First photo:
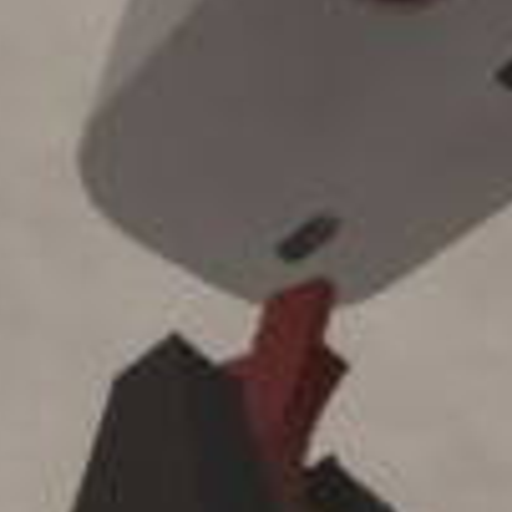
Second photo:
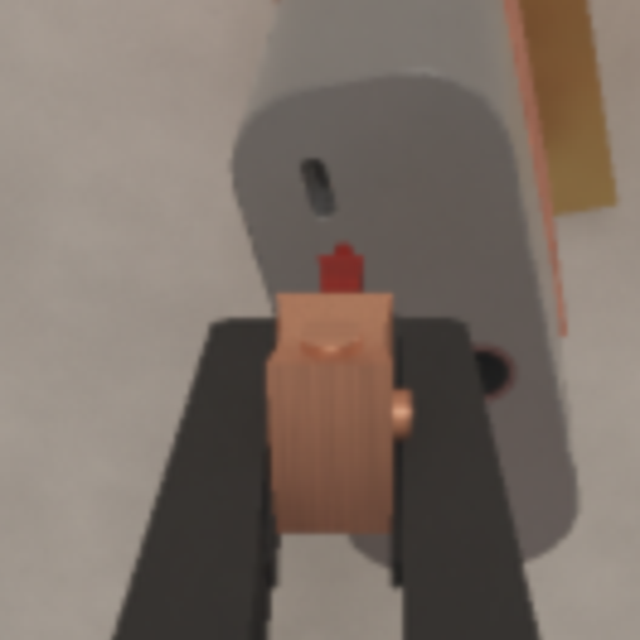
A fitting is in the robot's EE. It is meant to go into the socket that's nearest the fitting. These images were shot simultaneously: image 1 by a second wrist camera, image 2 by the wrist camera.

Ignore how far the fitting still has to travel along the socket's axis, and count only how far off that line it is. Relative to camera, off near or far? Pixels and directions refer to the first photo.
Near
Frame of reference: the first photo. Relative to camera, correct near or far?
Far
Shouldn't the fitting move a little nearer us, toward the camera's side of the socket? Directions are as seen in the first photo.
No
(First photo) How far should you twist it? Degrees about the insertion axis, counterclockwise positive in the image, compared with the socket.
+12
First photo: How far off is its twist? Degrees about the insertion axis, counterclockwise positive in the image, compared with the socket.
-12
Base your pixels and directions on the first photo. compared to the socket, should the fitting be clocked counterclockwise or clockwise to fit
counterclockwise
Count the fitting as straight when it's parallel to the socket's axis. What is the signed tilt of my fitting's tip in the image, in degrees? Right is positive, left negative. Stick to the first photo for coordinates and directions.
5°
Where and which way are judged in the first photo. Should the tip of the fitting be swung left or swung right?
It should be swung left.
